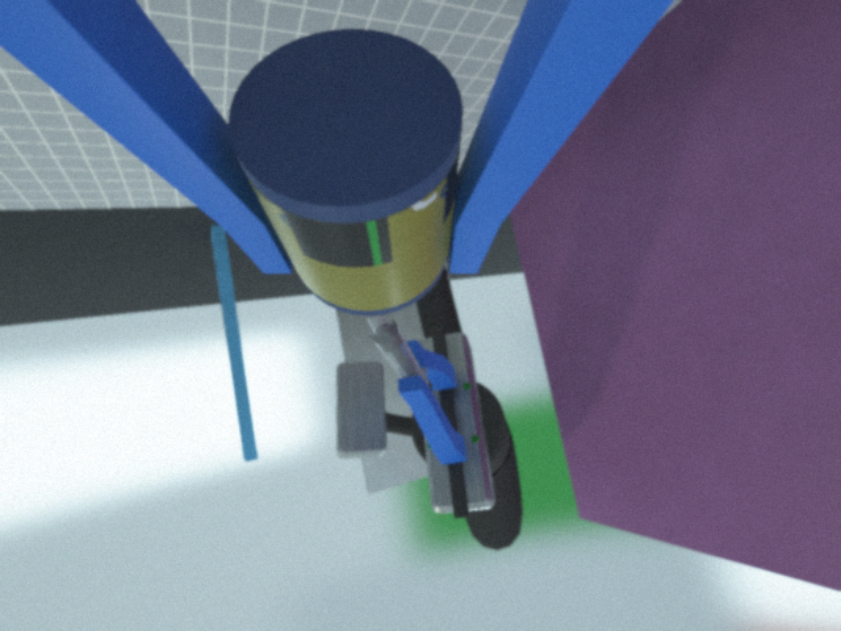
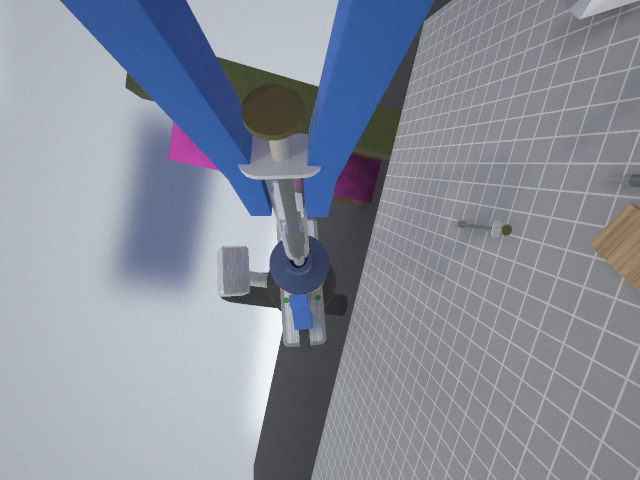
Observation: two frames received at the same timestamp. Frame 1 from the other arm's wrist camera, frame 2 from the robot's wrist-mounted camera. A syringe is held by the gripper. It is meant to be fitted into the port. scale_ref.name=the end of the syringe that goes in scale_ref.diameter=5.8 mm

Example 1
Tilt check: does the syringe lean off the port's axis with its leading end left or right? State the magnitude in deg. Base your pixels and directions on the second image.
Right, 1.2°
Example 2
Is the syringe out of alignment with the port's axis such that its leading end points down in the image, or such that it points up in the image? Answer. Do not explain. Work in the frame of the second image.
Down
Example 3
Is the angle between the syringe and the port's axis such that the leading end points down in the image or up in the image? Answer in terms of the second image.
Down
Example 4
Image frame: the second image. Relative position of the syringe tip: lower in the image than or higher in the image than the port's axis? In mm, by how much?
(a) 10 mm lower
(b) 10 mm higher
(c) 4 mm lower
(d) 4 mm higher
c
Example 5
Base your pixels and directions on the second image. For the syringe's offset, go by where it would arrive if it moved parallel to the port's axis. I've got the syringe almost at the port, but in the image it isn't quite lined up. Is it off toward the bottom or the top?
bottom
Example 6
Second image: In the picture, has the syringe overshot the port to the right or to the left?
It has overshot to the right.
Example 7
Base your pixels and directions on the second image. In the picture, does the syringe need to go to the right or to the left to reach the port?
It needs to go to the left.
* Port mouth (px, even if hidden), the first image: [378, 280]
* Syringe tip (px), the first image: [371, 311]
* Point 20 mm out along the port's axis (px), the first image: [384, 310]
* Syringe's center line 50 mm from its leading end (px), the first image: [402, 359]
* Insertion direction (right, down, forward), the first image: [0.00, -0.38, -0.93]
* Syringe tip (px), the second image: [299, 260]
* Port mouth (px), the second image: [298, 259]
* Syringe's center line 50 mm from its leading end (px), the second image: [291, 217]
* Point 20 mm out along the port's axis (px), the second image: [297, 253]
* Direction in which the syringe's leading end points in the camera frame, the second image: [-0.01, 0.34, 0.94]
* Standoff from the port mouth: 23 mm
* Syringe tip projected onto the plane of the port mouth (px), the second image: [300, 266]
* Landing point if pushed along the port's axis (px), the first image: [363, 278]
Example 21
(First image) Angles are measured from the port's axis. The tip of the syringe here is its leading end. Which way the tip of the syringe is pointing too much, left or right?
It points too much to the left.
